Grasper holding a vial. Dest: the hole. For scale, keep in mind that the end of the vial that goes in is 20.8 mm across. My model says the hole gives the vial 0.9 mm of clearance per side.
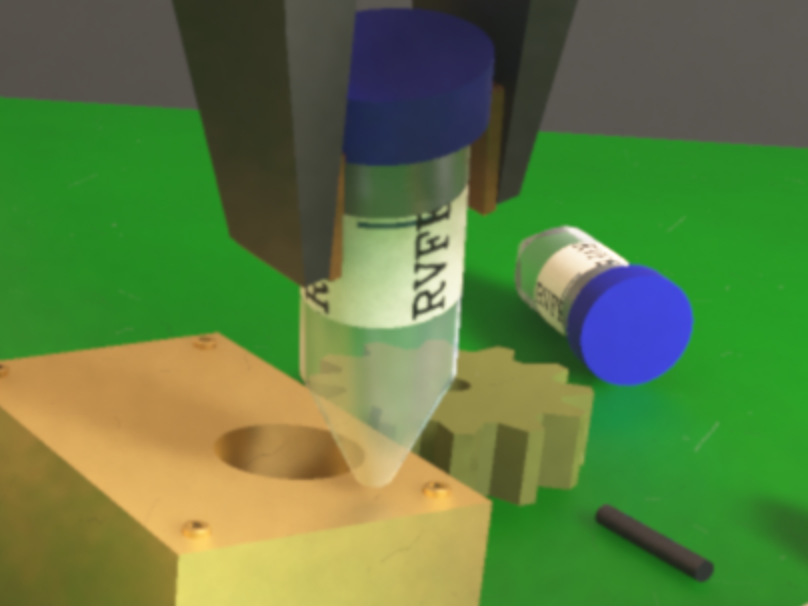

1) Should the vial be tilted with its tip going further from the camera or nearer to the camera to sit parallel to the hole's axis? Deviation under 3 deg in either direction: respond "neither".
Nearer
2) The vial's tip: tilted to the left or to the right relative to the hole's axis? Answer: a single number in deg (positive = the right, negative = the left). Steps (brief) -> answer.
Tip at (373,476)
50 mm back along its center line: (384,161)
If it were straight, that would be at (409,124)
The difference has a component of 22.8 px to the left
At about 7.92 px/mm, that's 22.8 / 7.92 = 2.9 mm
Its upper end leans asin(2.9 / 50) = 3° that way, so its tip points to the right
Answer: 3
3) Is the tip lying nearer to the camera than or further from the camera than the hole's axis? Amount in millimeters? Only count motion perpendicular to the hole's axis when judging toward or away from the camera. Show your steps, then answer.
Tip at (373,476), hole at (288,451)
Gap along the axis ≈ 2.7 mm
Pushed straight in, it lands at (371,493)
Its miss has a component of 35.6 px nearer to the camera
Scale that way ≈ 2.55 px/mm
Offset = 35.6 / 2.55 = 14.0 mm
Answer: 14.0 mm nearer
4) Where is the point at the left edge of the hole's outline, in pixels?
(213,445)
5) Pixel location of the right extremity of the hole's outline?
(365,456)
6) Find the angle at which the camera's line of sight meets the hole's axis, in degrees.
69
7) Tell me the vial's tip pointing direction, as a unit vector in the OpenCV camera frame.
[0.11, 0.76, 0.64]
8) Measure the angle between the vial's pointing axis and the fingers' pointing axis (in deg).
0
